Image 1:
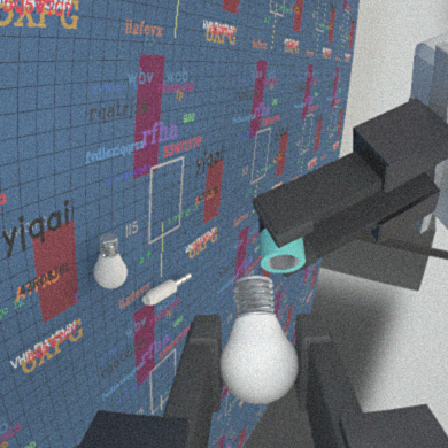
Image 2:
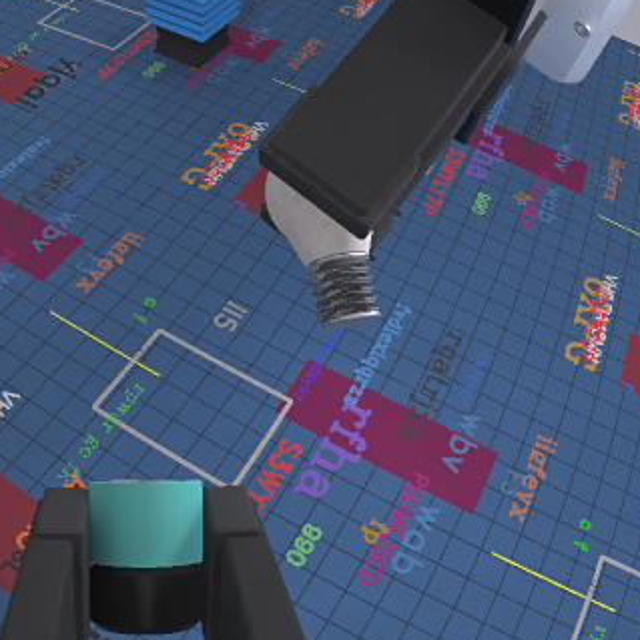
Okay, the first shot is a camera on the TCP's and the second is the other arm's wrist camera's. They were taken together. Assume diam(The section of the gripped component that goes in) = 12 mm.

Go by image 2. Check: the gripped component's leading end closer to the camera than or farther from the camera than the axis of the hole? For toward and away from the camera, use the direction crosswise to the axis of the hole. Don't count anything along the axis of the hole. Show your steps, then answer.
Image 2: leading end at (350, 323), hole at (145, 481)
Image 1: leading end at (252, 282), hole at (283, 262)
Let g be the gap along the axis, d the offset away from image 2's camera, and s the offset to the right in image 2
s ≈ 35.8 mm
In image 2 it looks 26.8 mm out along the axis: 1.0 g + 0.02 d = 26.8
In image 1 it looks -9.5 mm across the axis (right is positive): -1.0 d + 0.1 s = -9.5
Solving: g = 26.5 mm, d = 13.1 mm
So: Farther
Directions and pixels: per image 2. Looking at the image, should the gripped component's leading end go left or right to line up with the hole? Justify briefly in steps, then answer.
Leading end at (350, 323), hole at (145, 481)
Gap along the axis ≈ 26.7 mm
Pushed straight in, it lands at (358, 471)
Its miss has a component of 214.0 px right
Scale that way ≈ 5.98 px/mm
Offset = 214.0 / 5.98 = 35.8 mm
So: Left
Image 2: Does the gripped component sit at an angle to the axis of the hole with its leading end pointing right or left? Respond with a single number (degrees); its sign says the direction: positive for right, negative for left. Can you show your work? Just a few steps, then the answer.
Leading end at (350, 323)
10 mm back along its center line: (339, 271)
If it were straight, that would be at (345, 270)
The difference has a component of 6.3 px left
At about 5.31 px/mm, that's 6.3 / 5.31 = 1.2 mm
Its rear end leans asin(1.2 / 10) = 7° that way, so its leading end points right
So: +7
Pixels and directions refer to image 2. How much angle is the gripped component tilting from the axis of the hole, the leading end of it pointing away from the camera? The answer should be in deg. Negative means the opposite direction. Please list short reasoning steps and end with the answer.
Leading end at (350, 323)
10 mm back along its center line: (339, 271)
If it were straight, that would be at (345, 270)
The difference has a component of 0.5 px closer to the camera
At about 1.5 px/mm, that's 0.5 / 1.5 = 0.3 mm
Its rear end leans asin(0.3 / 10) = 2° that way, so its leading end points farther from the camera
So: +2
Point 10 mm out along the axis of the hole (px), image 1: (285, 284)
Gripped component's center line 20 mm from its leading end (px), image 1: (257, 346)
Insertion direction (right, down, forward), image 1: [-0.03, -0.72, 0.70]
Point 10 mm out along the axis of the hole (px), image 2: (145, 420)
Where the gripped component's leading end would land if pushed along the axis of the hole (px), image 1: (250, 211)
